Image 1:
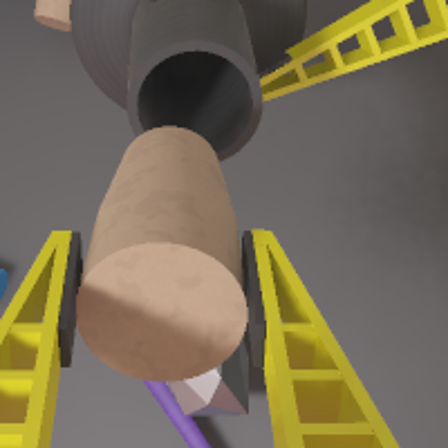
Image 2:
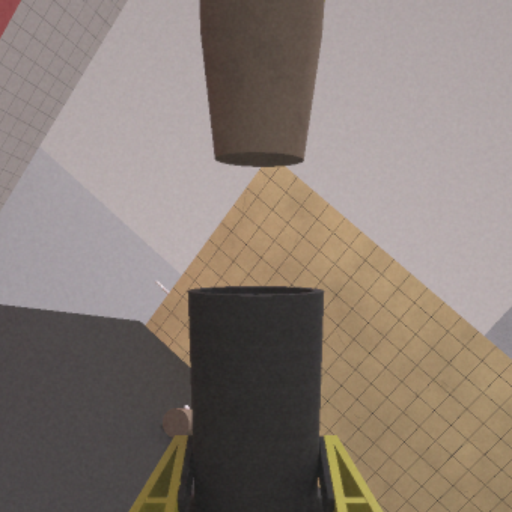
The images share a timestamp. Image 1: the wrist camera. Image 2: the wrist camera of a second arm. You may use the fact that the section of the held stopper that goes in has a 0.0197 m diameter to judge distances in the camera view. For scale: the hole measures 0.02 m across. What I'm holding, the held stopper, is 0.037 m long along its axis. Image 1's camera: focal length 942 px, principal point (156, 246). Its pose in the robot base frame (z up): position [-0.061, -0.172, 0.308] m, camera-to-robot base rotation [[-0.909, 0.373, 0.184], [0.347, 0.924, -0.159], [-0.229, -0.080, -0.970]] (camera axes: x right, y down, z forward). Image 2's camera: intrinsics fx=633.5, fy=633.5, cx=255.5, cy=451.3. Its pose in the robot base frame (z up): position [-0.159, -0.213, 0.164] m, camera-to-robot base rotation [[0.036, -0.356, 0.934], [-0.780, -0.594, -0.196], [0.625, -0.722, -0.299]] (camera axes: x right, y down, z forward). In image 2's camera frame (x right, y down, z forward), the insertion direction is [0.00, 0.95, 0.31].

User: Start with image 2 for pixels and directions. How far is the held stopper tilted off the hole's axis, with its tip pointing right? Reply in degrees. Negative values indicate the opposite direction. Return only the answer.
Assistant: -1

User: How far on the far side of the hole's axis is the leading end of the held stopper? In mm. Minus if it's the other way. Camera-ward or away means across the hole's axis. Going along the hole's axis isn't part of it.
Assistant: +4.6

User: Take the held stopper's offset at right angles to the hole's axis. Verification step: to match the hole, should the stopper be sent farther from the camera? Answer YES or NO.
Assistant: NO

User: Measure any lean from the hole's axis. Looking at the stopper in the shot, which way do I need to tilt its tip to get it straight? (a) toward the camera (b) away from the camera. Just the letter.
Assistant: b

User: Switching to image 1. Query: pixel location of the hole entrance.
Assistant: (194, 106)

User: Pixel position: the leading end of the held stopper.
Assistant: (170, 171)

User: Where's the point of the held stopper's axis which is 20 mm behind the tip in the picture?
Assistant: (165, 239)

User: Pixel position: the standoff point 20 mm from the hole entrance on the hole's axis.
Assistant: (198, 158)

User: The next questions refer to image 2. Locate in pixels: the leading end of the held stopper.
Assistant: (259, 160)

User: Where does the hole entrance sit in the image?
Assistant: (255, 290)

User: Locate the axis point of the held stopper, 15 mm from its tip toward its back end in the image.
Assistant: (260, 60)

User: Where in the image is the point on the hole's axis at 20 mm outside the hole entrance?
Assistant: (255, 164)

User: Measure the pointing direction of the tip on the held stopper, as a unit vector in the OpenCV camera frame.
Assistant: [-0.02, 0.96, 0.28]

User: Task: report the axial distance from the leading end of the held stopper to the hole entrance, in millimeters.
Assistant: 21.2

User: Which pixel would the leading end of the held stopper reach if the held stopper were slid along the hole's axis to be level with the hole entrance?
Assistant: (259, 288)

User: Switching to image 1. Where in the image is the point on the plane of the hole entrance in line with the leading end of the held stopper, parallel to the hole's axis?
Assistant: (169, 114)

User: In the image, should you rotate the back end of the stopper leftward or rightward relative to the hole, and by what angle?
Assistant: Rightward, 2°

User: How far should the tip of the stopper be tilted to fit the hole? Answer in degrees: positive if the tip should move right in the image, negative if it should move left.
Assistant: -2°
